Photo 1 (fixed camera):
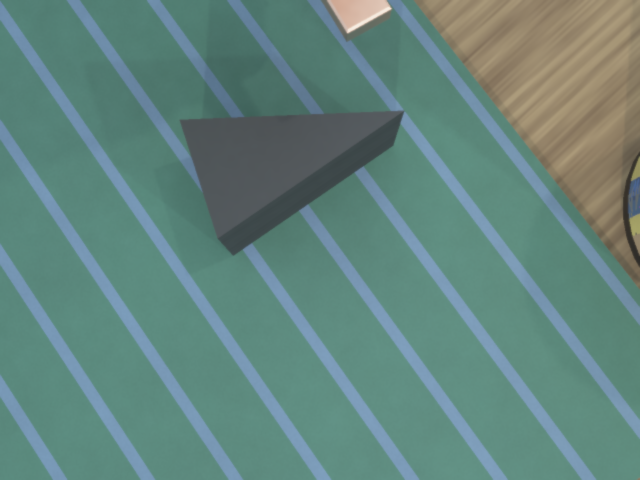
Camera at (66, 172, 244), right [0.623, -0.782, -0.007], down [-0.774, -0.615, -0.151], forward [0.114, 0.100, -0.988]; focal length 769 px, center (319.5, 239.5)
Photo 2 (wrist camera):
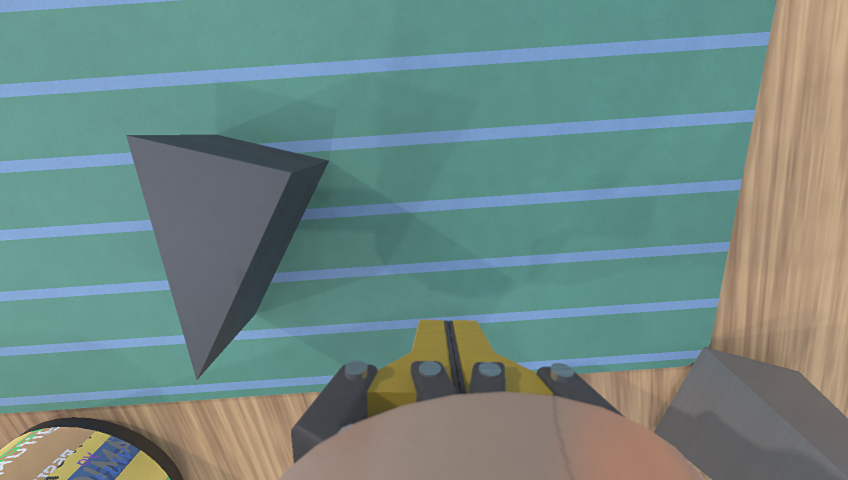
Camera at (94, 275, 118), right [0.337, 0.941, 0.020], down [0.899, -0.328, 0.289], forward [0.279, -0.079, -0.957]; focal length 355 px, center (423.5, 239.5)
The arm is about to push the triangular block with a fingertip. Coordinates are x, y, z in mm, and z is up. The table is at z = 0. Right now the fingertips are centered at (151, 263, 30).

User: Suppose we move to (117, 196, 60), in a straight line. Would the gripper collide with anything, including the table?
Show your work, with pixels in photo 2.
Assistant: Path of the gripper's tip: (446, 345) to (73, 397)
Height above the table: 30 mm to 60 mm
Nothing is in the way.
Answer: No

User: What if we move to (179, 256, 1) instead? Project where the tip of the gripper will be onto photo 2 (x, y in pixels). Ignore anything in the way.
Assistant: (446, 367)

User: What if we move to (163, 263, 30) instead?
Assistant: (458, 379)
